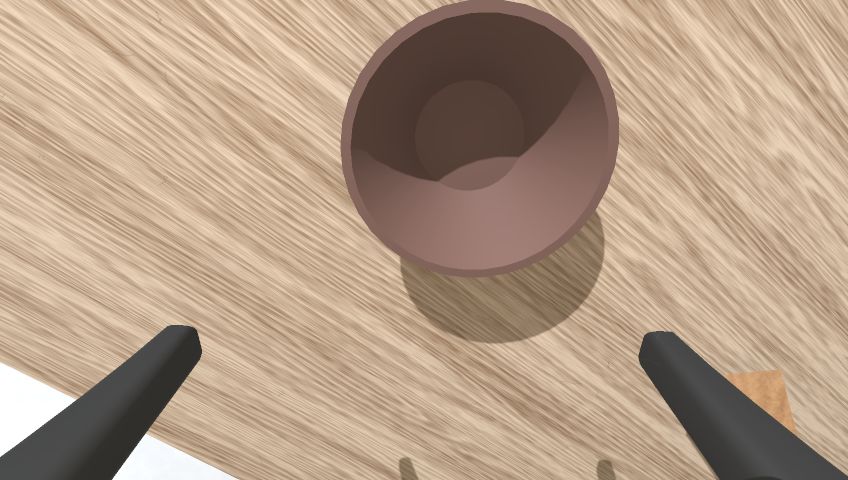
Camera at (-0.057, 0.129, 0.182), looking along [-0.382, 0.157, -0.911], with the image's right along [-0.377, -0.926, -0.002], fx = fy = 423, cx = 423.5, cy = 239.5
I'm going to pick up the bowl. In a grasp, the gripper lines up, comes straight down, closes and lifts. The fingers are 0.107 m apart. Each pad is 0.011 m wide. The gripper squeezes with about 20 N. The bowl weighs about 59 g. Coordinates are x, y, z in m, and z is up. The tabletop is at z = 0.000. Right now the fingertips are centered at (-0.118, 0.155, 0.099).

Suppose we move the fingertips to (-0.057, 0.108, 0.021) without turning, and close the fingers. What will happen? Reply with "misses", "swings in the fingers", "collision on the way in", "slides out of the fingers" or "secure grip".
slides out of the fingers

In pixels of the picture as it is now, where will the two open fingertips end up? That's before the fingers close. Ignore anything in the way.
(323, 18) and (639, 23)

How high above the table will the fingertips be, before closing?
0.021 m

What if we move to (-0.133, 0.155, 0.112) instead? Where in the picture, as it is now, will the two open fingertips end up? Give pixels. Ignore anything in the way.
(209, 428) and (680, 434)

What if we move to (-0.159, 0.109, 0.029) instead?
(434, 275) and (692, 278)

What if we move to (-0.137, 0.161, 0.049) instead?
(282, 300) and (572, 304)

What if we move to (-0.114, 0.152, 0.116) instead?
(162, 376) and (690, 383)

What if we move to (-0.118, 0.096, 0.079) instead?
(423, 225) and (826, 230)

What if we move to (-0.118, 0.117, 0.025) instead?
(373, 191) and (649, 195)

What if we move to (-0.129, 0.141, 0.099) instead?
(273, 360) and (704, 365)
